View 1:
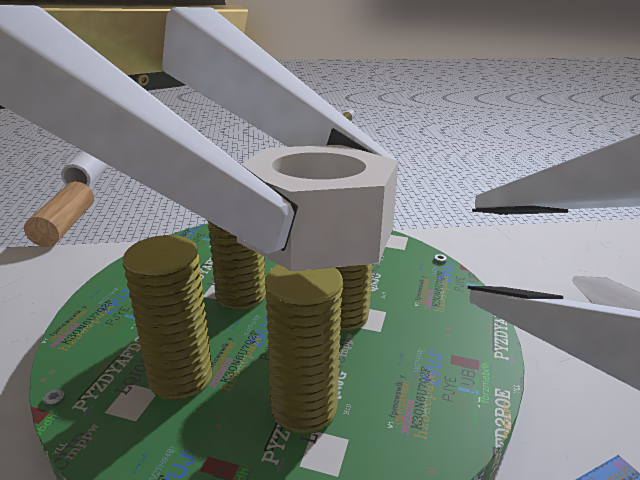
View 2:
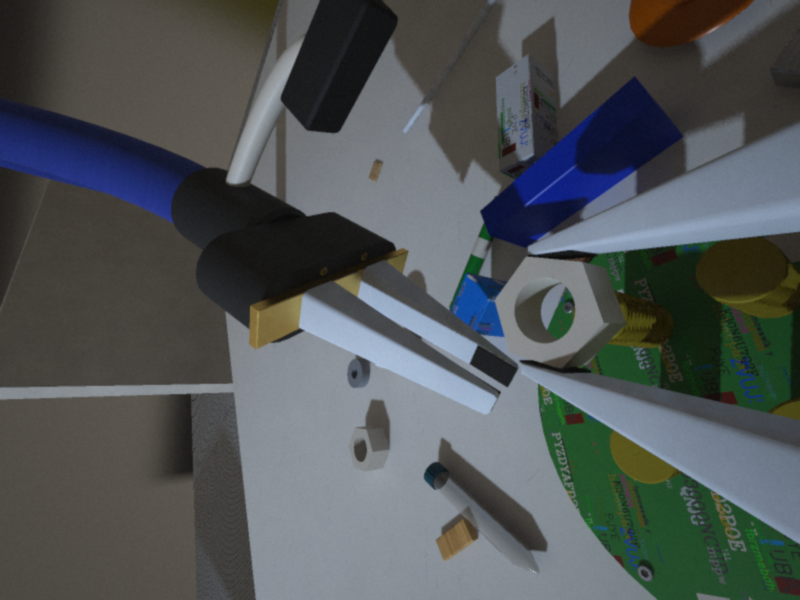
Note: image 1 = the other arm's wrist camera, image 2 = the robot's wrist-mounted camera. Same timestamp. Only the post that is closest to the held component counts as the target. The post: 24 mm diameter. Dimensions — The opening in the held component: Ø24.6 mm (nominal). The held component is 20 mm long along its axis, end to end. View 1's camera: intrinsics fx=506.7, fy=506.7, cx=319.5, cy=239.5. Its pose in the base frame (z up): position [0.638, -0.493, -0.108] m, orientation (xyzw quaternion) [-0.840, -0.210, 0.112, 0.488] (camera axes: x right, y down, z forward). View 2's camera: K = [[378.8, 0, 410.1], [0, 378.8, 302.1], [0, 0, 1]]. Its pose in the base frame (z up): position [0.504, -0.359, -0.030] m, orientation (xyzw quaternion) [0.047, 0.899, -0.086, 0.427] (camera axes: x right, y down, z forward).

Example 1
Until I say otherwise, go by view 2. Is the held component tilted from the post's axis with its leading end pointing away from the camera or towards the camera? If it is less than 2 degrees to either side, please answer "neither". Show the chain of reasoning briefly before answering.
Leading end at (568, 311)
20 mm back along its center line: (543, 310)
If it were straight, that would be at (541, 306)
The difference has a component of 2.9 px towards the camera
At about 2.37 px/mm, that's 2.9 / 2.37 = 1.2 mm
Its back end leans asin(1.2 / 20) = 3° that way, so its leading end points away from the camera
Final answer: away
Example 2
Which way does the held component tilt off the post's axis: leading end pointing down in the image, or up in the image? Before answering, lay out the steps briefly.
Leading end at (568, 311)
20 mm back along its center line: (543, 310)
If it were straight, that would be at (541, 306)
The difference has a component of 3.3 px down in the image
At about 2.67 px/mm, that's 3.3 / 2.67 = 1.2 mm
Its back end leans asin(1.2 / 20) = 3° that way, so its leading end points up in the image
Final answer: up
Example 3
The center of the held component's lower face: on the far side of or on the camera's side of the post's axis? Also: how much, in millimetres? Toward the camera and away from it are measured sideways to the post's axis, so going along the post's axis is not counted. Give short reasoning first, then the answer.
View 2: leading end at (568, 311), post at (597, 314)
View 1: leading end at (317, 235), post at (303, 277)
Let g be the gap along the axis, d the offset away from view 2's camera, and s the offset downward in view 2
s ≈ 1.1 mm
In view 2 it looks 10.7 mm out along the axis: 0.43 g + 0.9 d - 0.01 s = 10.7
In view 1 it looks 11.5 mm out along the axis: 0.83 g - 0.41 d + 0.38 s = 11.5
Solving: g = 15.6 mm, d = 4.5 mm
Final answer: 4.5 mm to the far side
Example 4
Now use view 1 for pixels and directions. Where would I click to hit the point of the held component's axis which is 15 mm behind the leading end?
(318, 184)
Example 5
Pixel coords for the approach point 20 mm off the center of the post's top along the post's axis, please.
(303, 217)
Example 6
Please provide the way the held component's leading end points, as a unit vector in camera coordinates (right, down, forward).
[-0.02, 0.91, 0.42]
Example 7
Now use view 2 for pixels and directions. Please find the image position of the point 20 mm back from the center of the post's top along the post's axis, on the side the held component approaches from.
(574, 310)
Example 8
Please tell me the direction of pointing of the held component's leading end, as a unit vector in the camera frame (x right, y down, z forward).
[0.75, 0.04, 0.66]
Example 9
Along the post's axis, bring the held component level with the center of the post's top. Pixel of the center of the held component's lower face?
(587, 315)
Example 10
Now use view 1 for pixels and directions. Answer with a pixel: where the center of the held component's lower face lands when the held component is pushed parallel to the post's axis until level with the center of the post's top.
(316, 282)
